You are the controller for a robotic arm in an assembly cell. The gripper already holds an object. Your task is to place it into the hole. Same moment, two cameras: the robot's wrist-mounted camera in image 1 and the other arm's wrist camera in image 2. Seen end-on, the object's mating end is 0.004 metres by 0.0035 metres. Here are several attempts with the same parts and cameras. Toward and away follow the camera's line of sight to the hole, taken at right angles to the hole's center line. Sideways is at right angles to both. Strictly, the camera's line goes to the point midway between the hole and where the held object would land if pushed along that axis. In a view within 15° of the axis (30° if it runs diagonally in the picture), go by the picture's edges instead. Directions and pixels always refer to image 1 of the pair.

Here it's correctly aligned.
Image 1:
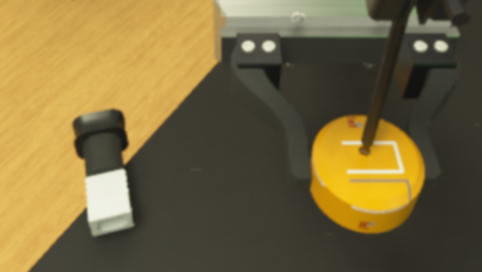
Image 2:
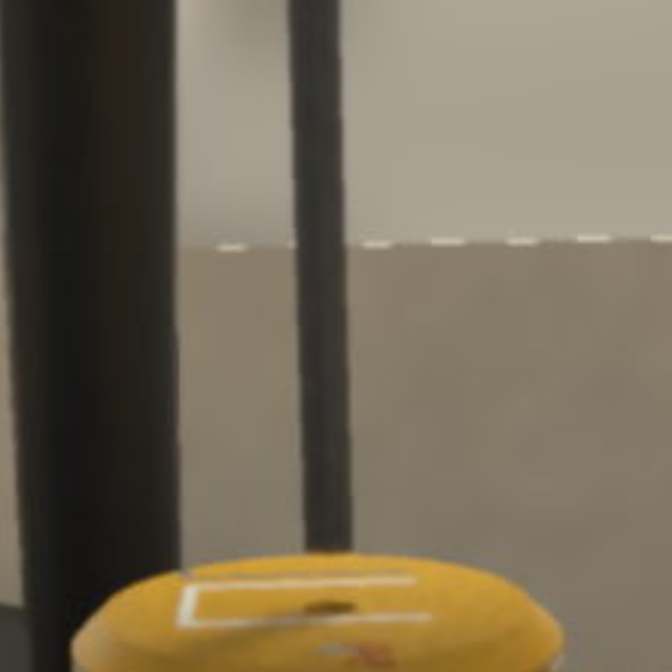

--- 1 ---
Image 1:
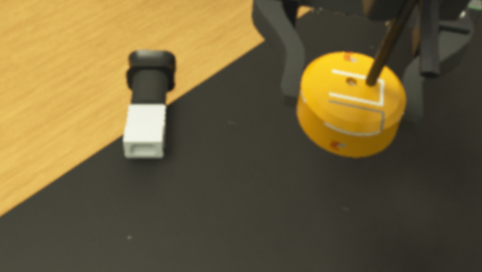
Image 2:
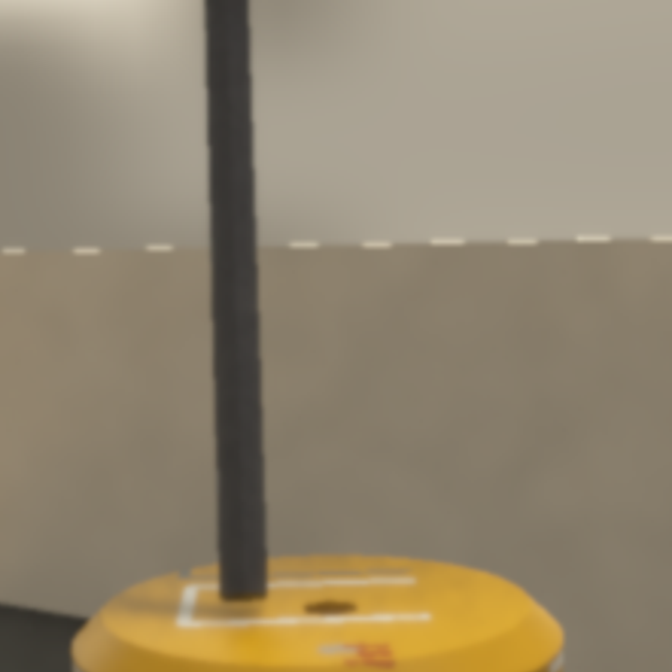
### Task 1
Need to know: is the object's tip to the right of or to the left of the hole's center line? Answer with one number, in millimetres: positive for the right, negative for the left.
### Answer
6.1

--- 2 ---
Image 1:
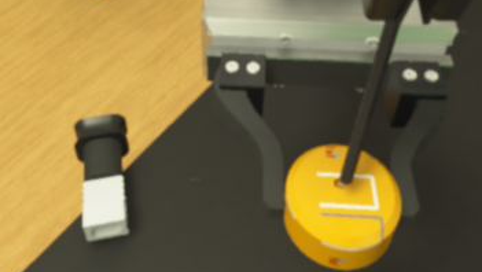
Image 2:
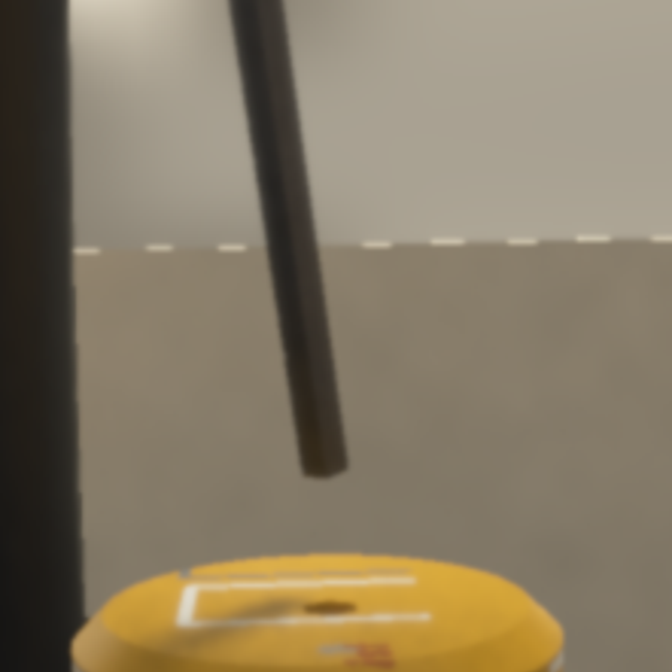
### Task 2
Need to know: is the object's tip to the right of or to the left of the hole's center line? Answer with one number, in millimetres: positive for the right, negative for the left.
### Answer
1.4
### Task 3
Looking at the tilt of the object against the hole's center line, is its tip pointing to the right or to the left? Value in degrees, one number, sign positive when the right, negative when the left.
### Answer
-2
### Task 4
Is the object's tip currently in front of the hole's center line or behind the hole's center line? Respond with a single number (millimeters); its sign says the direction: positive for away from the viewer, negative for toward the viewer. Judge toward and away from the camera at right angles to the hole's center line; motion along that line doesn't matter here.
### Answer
-4.6

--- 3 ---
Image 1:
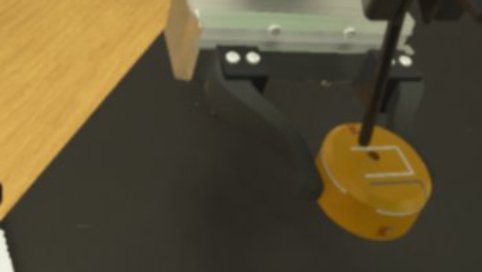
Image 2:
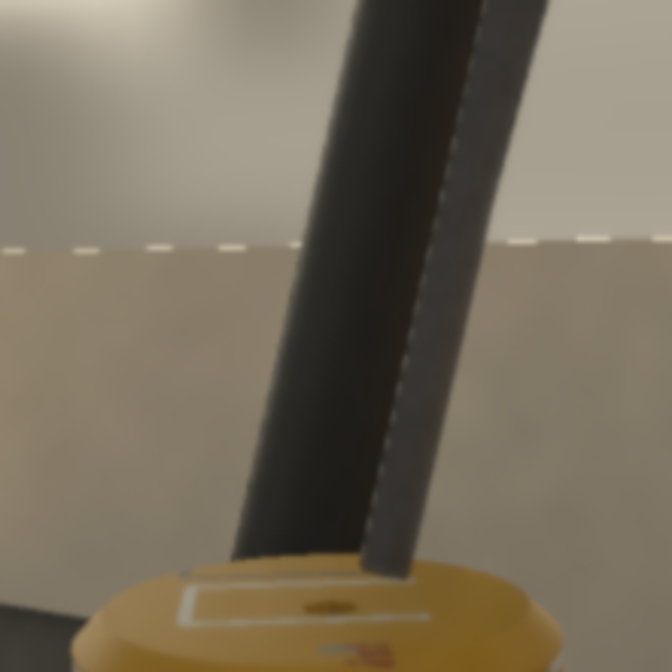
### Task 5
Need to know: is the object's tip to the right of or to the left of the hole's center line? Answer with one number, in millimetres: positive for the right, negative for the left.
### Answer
-4.5
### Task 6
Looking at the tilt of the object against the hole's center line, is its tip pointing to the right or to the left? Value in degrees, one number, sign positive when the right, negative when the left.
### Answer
6
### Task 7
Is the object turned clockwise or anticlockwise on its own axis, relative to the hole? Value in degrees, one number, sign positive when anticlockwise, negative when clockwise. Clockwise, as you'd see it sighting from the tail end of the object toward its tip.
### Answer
-1
